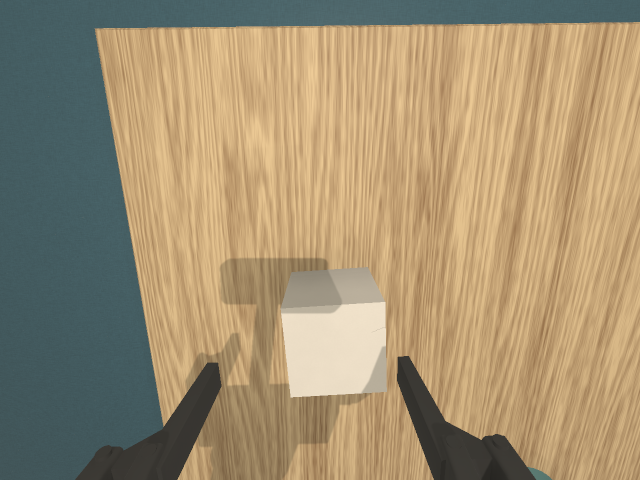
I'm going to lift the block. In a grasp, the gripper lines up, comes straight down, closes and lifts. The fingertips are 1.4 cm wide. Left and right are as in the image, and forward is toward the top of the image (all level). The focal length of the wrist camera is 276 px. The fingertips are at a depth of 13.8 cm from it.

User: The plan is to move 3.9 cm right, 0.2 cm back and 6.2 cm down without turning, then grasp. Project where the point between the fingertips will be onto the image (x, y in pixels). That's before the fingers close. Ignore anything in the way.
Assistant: (366, 313)

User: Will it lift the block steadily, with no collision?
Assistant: No

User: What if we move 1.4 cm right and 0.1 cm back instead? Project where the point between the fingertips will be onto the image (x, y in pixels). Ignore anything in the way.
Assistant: (335, 373)

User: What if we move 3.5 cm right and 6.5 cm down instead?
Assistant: (360, 310)
